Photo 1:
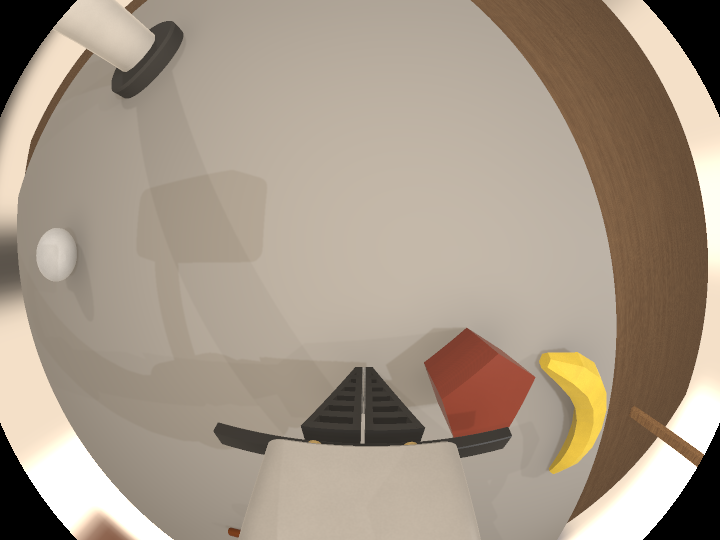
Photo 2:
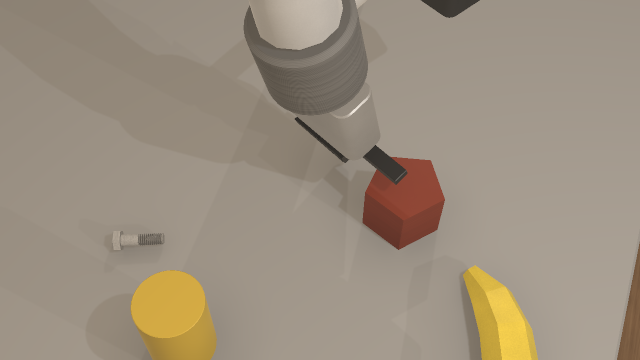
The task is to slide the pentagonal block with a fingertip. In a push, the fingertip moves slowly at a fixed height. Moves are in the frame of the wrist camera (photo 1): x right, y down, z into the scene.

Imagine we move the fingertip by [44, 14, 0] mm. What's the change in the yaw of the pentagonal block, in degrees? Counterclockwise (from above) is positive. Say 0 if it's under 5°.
18

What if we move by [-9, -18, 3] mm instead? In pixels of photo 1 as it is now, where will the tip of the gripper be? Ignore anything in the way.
[347, 338]
